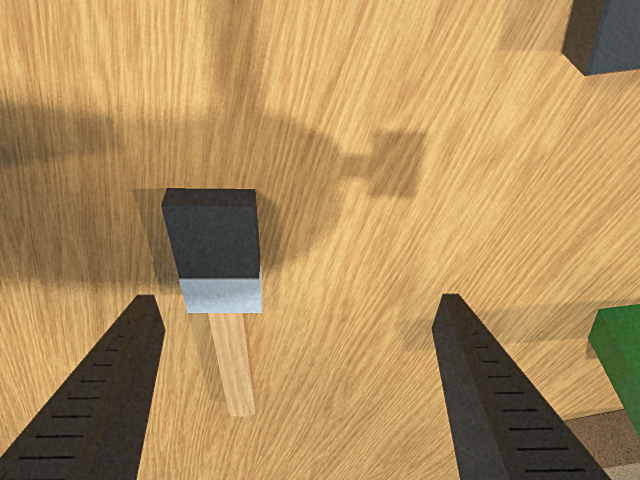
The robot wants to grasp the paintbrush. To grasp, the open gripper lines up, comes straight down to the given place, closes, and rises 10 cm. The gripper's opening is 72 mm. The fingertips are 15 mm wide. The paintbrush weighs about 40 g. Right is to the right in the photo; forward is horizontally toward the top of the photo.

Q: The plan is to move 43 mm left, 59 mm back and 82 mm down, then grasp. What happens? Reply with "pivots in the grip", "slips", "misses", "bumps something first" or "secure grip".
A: secure grip
